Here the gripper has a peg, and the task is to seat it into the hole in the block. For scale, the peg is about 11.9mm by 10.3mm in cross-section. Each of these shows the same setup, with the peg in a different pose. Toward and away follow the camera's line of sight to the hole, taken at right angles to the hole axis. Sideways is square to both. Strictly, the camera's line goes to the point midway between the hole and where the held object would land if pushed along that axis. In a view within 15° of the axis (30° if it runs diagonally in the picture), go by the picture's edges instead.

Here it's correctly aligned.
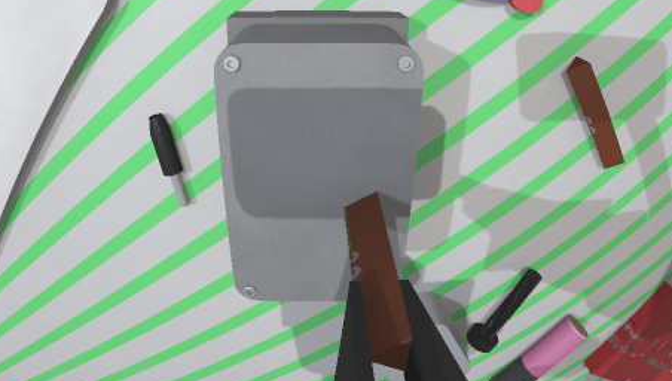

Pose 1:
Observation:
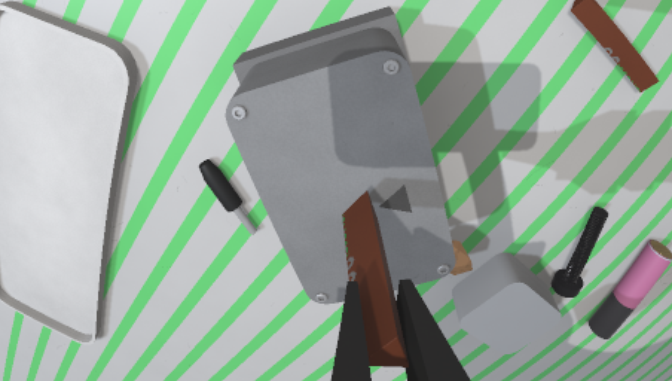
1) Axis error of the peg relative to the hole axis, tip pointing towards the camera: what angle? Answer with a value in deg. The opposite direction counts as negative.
-1.7
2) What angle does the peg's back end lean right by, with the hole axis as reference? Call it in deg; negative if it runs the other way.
3.6
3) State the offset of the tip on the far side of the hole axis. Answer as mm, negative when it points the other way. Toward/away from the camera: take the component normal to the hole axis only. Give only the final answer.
-6.0
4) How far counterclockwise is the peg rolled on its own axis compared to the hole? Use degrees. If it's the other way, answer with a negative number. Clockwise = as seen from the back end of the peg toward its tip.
1.4
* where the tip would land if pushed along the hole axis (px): (361,192)
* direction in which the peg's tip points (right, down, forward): [0.00, -0.32, 0.95]

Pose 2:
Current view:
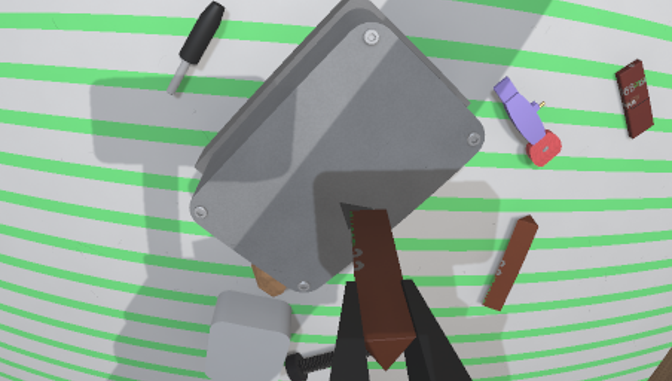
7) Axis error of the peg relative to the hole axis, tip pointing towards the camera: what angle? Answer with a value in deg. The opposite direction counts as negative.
-6.4
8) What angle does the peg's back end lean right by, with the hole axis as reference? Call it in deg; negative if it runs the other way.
-1.3
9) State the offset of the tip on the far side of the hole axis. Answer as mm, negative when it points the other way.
-3.5
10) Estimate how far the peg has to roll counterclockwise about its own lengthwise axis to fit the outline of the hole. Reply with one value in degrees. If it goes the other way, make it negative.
-16.2
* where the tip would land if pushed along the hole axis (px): (365,203)
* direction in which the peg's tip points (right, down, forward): [0.04, -0.22, 0.97]

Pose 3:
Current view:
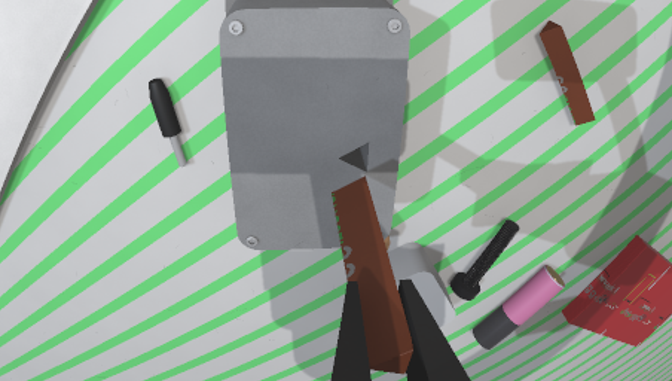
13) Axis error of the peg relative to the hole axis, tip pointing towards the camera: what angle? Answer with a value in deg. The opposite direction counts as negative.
5.2
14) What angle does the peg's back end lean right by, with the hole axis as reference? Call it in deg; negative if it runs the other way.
0.0
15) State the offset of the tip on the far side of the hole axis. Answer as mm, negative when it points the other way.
-1.2
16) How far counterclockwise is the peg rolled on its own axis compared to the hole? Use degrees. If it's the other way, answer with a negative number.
0.0
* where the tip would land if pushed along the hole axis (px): (345,158)
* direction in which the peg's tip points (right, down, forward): [-0.08, -0.47, 0.88]

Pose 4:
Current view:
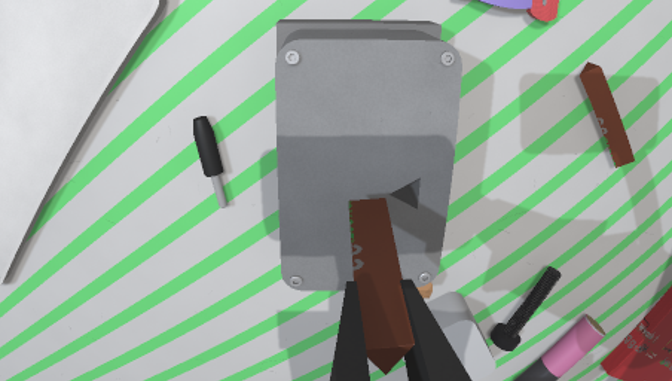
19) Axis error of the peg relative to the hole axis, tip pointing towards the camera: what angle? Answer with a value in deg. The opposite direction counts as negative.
3.0
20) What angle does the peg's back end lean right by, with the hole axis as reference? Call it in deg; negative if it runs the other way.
-3.1
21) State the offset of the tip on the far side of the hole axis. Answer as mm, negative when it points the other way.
-6.0
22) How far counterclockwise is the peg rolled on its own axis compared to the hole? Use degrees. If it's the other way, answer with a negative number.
-25.0
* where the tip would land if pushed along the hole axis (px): (363,193)
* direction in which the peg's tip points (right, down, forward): [0.03, -0.32, 0.95]

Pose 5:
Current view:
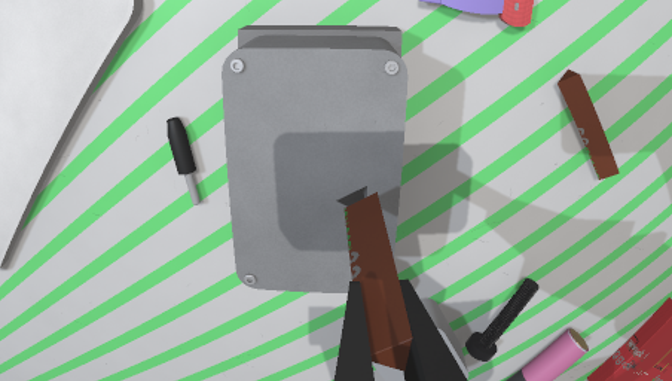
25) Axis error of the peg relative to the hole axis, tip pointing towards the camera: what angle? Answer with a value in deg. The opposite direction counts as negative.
4.0
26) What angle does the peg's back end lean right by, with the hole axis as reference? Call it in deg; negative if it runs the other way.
3.2
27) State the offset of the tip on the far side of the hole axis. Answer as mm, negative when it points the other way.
-3.9
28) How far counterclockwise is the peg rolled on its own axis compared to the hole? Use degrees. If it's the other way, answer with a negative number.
0.0
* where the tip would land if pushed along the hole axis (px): (363,190)
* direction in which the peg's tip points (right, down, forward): [0.00, -0.32, 0.95]

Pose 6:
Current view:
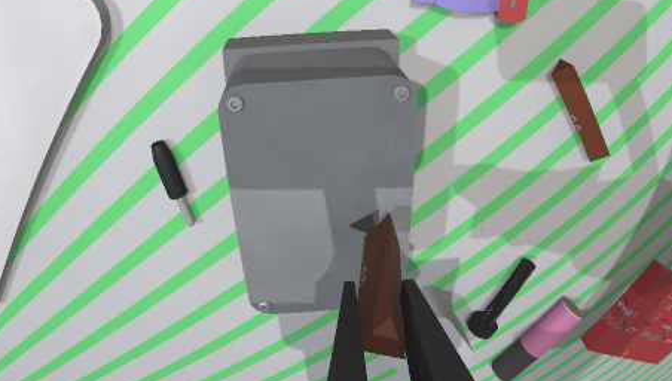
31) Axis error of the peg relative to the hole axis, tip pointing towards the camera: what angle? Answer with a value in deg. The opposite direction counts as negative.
-17.3
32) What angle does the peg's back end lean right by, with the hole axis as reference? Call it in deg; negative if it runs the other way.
-7.1
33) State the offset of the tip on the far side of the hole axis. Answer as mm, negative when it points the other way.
-0.8
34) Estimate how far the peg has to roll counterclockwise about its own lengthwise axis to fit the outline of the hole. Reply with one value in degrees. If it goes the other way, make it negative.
-16.2
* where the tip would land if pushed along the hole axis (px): (380,218)
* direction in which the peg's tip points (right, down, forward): [0.15, -0.11, 0.98]

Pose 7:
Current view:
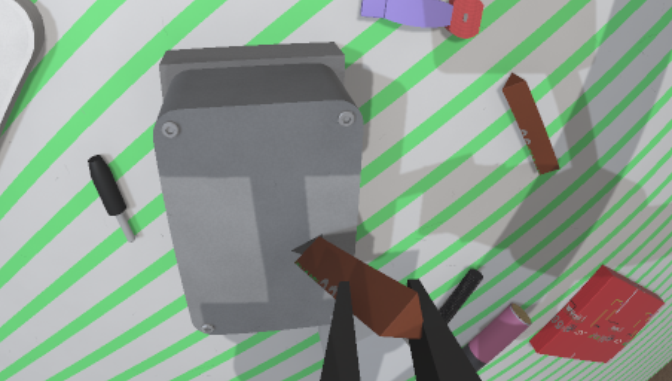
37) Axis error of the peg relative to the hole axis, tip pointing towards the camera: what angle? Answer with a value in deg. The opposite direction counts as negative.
-24.1
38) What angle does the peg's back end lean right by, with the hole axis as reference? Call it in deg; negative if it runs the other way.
14.6
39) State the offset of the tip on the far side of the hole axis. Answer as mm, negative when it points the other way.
0.0
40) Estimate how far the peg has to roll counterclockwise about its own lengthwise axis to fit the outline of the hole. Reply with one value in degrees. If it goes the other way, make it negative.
-8.0
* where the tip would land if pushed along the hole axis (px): (311,248)
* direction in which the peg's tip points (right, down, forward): [-0.32, 0.08, 0.94]
